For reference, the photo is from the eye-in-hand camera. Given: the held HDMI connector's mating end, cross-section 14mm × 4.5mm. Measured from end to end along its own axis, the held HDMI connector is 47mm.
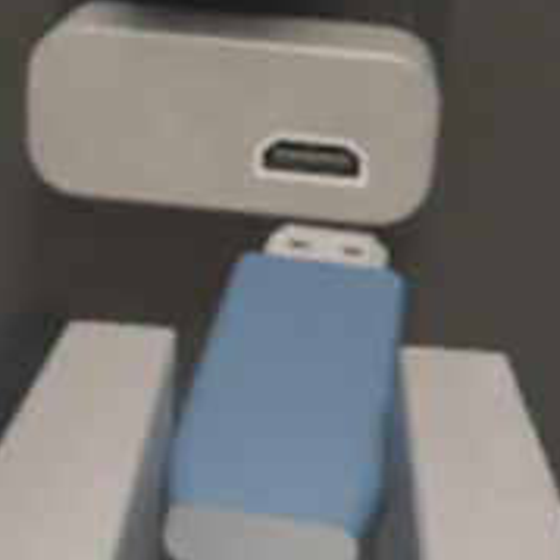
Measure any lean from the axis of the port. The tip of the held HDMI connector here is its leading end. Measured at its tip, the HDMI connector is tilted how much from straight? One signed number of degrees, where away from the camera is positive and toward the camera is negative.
-5°
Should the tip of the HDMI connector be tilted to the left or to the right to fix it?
The tip should be tilted to the left.
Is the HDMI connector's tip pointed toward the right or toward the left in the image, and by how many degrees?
Toward the right, 3°
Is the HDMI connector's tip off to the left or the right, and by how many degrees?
The right, 3°
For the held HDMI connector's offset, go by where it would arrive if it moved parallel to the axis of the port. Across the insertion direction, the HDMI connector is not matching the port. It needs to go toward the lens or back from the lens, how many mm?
Back from the lens, 2.4 mm.
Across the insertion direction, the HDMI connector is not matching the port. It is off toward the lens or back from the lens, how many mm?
Toward the lens, 2.4 mm.
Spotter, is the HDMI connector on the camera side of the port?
Yes
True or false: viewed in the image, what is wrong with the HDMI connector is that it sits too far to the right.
True
